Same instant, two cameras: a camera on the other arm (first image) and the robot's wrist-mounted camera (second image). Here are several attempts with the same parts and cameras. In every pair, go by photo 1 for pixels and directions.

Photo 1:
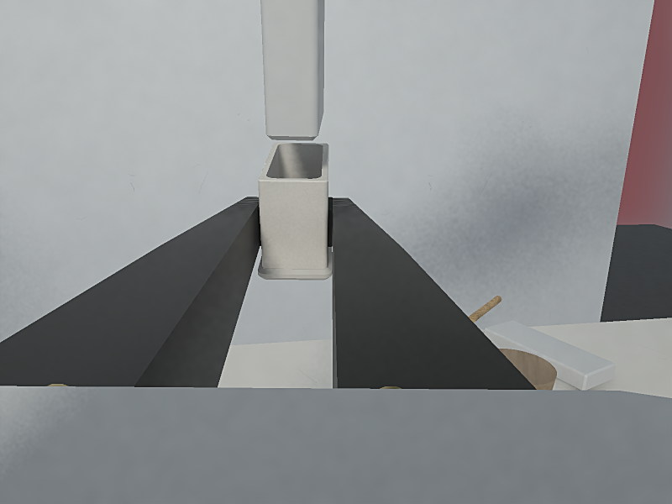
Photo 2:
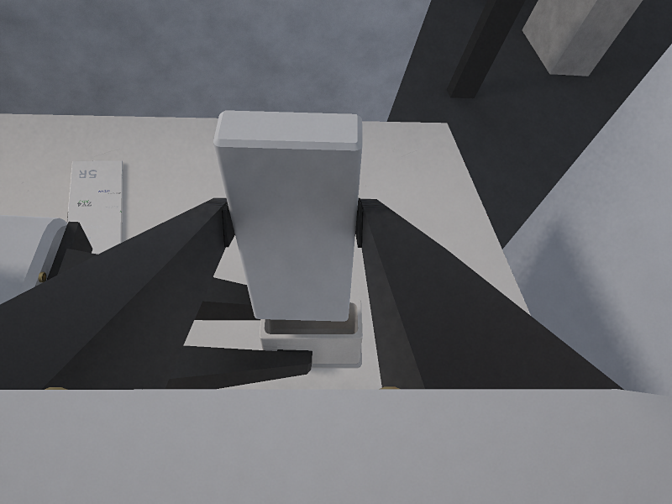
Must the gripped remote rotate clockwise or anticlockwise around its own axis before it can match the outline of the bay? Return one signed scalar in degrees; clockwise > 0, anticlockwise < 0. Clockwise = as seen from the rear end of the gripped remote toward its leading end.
-1.7

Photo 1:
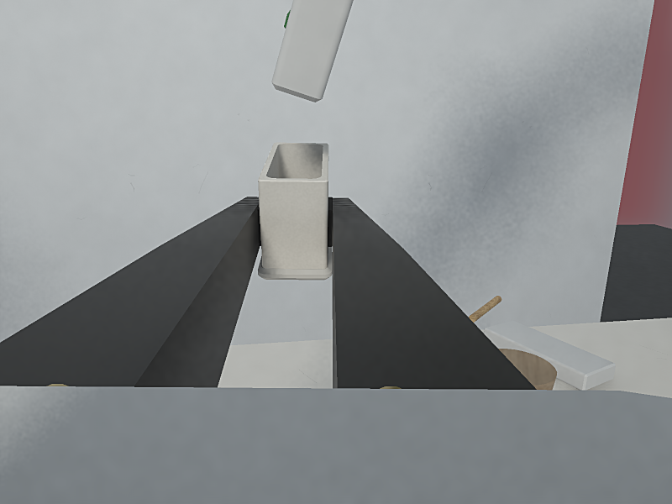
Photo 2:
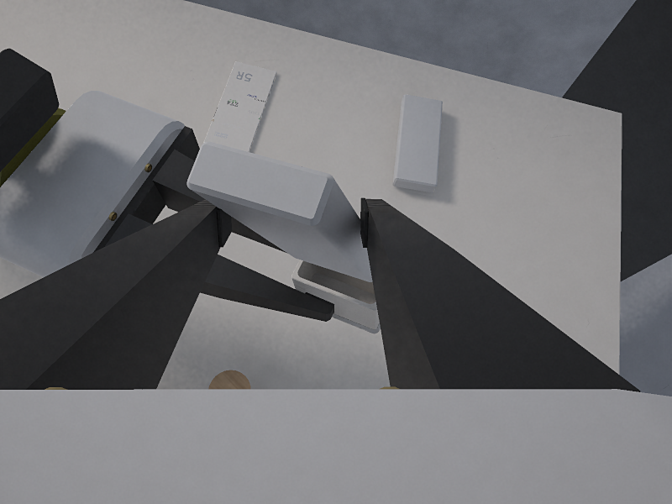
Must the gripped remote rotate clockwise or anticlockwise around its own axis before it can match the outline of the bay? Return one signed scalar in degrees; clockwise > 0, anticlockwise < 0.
2.2

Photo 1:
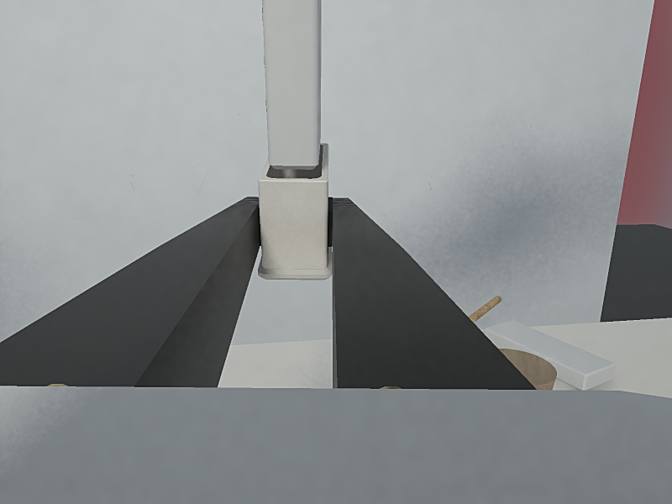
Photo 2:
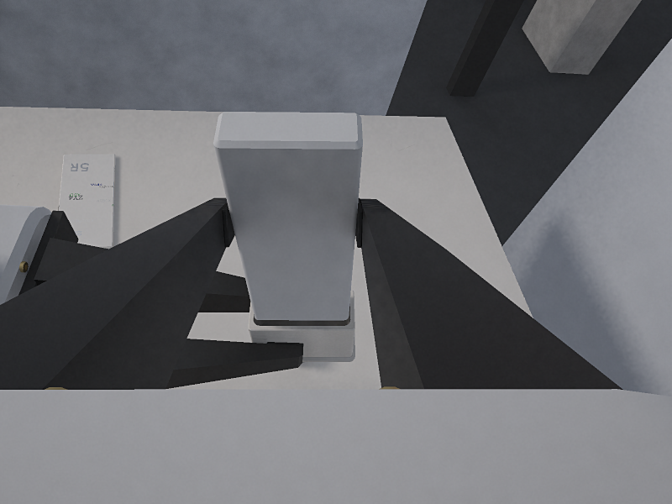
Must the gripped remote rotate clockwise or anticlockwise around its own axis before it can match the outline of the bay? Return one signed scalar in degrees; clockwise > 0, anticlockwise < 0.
0.0

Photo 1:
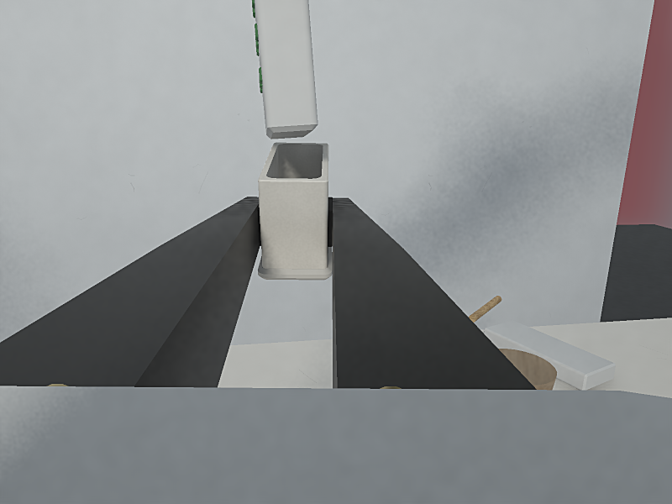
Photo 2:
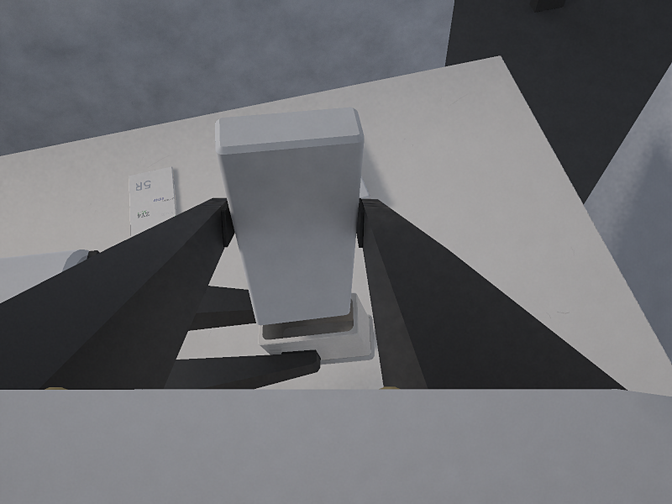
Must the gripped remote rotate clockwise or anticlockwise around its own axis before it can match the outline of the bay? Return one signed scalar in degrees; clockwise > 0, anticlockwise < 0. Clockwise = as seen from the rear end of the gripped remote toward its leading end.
7.9
